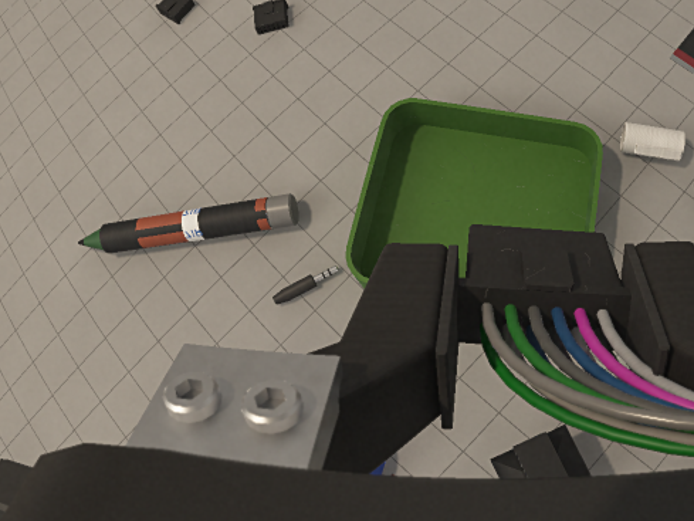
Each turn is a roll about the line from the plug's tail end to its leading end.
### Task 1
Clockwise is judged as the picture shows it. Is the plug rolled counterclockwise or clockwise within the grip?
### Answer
Clockwise

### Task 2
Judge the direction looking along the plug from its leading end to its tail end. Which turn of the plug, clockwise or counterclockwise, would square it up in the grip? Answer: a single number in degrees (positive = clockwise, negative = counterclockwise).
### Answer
5

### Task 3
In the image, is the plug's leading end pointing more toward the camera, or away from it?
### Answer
Away

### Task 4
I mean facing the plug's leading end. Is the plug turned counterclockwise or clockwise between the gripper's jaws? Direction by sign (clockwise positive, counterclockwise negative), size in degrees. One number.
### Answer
-5
